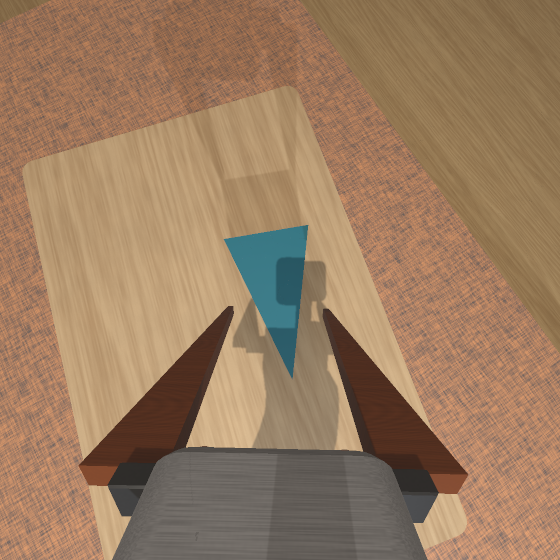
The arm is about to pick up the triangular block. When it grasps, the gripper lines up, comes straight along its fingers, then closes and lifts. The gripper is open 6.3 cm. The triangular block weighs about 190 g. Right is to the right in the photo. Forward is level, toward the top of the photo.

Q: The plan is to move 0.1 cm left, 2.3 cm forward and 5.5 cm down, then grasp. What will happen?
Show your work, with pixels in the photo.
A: Open fingertips: (244, 285) and (309, 287)
Their height above the table: 2.1 cm
Way in: clear.
The fingers overlap it by 2.5 cm from their tips.
Width at the pads: 5.0 cm
Once gripped, the pads press on it about 15° from head-on.
Weight: about 190 g
Center of mass: (274, 281)
The pads can hold that.
Answer: It's held firmly, and lifts cleanly.
